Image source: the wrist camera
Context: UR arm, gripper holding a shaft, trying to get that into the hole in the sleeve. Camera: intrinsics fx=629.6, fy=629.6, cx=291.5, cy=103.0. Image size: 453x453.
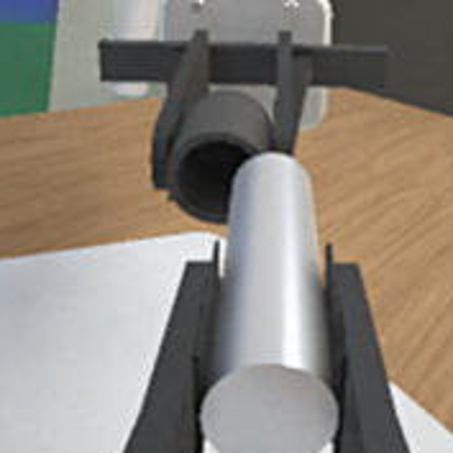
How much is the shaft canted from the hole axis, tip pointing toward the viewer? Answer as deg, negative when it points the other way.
0
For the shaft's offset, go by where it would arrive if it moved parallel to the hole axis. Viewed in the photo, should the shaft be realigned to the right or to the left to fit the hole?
Left
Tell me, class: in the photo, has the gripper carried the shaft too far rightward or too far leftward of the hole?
It has carried it too far rightward.
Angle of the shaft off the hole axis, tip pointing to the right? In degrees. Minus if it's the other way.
-1
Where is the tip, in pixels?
(272,189)
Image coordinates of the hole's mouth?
(218,179)
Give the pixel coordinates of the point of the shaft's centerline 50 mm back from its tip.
(270,350)
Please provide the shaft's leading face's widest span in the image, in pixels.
77 px
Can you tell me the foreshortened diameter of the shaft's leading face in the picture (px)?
69 px
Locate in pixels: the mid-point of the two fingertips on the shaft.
(272,287)
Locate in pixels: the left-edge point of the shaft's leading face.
(233,185)
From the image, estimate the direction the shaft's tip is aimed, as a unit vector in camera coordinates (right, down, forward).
[-0.03, -0.32, 0.95]
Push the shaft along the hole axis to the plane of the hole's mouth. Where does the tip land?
(272,179)
